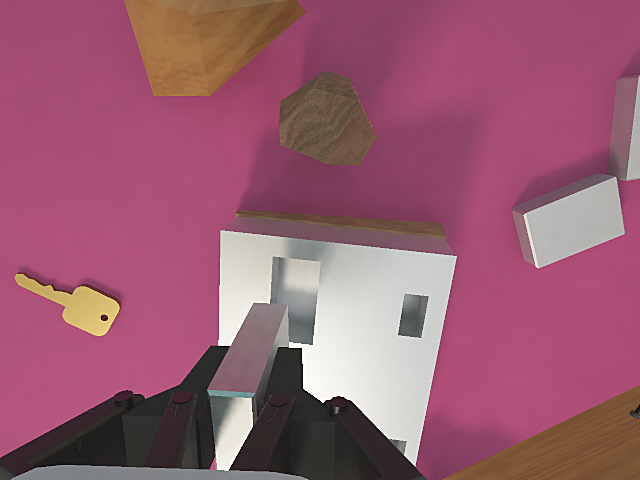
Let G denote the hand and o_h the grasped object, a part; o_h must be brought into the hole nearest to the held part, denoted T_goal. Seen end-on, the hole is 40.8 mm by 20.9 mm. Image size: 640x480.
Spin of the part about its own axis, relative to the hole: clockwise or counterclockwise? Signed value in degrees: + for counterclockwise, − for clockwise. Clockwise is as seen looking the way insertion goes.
+5

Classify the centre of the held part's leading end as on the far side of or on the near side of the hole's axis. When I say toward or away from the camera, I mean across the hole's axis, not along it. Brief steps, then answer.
Tip at (272, 339), hole at (293, 302)
Gap along the axis ≈ 24.7 mm
Pushed straight in, it lands at (283, 311)
Its miss has a component of 11.9 px to the far side
Scale that way ≈ 2.02 px/mm
Offset = 11.9 / 2.02 = 5.9 mm
Answer: Far side

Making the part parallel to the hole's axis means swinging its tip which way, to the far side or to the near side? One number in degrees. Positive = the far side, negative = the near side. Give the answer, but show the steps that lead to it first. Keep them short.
If it were straight, the part would be seen about 32° from end-on
It's seen about 35° from end-on
Its back end leans 35 - 32 = 3° to the far side, so its tip points to the near side
Answer: +3

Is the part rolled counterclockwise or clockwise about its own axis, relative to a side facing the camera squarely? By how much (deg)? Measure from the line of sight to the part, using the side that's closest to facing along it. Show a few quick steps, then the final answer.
Across its tip, its midline runs from (258, 339) to (286, 340)
Square to the camera, that would run from (259, 335) to (286, 344)
So it's rolled about 20° counterclockwise
Answer: Counterclockwise, 20 degrees
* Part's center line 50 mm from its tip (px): (234, 441)
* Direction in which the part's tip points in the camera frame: [0.09, -0.33, 0.94]
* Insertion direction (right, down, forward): [0.08, -0.28, 0.96]
